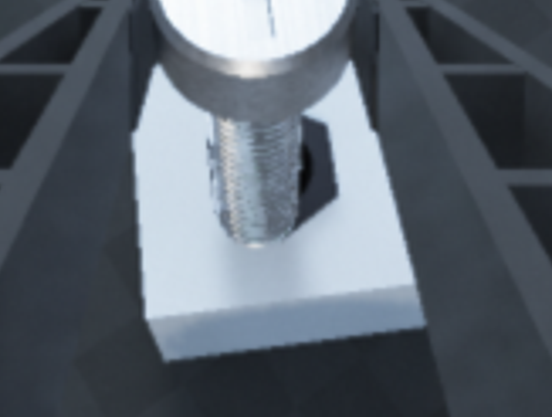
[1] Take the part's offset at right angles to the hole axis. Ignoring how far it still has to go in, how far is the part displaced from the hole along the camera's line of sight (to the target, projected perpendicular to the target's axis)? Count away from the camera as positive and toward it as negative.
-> -9.2 mm
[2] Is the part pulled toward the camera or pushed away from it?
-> pulled
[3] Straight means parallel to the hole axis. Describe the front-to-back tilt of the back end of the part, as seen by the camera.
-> Leaning away from the camera
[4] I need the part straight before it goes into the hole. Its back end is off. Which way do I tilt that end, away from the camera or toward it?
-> Toward the camera.
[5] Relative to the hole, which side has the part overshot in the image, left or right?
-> Left
